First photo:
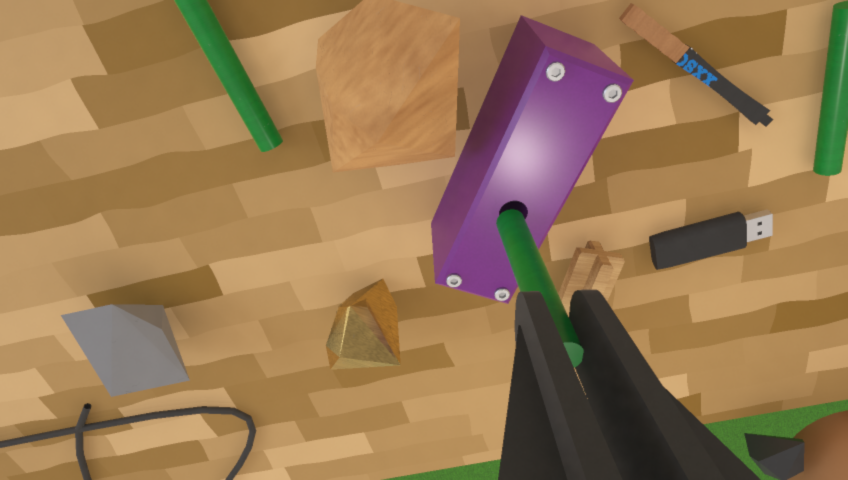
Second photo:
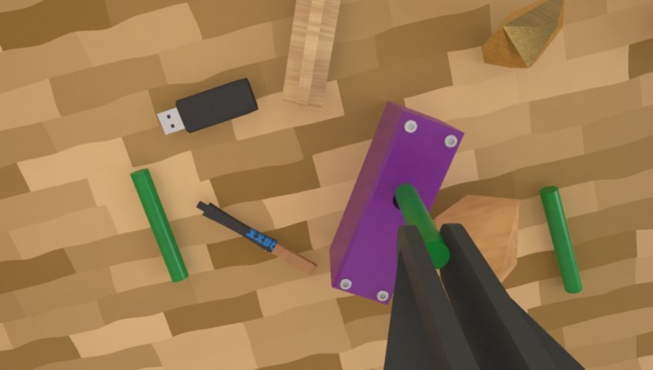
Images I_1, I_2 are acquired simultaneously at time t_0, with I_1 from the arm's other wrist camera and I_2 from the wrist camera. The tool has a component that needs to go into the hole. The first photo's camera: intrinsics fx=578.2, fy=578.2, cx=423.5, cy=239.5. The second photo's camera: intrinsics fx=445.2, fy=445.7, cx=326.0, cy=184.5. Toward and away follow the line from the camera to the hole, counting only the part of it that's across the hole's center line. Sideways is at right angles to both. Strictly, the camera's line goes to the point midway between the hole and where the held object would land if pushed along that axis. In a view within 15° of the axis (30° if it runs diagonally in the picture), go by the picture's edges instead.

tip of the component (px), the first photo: (510, 221)
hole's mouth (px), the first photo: (513, 213)
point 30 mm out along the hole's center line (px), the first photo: (528, 261)
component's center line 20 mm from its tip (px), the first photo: (522, 253)
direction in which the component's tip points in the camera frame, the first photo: [-0.08, -0.53, 0.84]
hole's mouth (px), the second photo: (403, 199)
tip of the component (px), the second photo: (405, 193)
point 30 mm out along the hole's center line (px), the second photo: (416, 222)
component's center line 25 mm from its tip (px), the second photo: (413, 211)
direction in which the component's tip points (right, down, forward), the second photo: [0.04, -0.28, 0.96]
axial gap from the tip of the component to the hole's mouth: 0.4 mm
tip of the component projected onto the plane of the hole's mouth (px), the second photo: (405, 193)
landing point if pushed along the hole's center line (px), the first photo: (510, 221)
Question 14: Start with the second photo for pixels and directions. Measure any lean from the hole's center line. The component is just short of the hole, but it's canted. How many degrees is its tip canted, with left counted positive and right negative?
-3°
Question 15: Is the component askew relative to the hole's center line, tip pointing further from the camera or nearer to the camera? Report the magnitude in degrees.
2° further
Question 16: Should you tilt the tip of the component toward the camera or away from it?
toward
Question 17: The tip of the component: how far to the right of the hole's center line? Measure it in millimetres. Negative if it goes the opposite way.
2.5
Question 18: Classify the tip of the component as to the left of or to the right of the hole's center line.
right
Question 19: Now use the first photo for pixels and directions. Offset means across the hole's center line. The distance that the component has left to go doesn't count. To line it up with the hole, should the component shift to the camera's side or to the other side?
the camera's side
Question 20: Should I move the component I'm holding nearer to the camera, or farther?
I should move it nearer.
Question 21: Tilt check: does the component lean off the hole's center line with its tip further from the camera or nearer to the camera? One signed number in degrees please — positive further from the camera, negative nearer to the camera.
-1
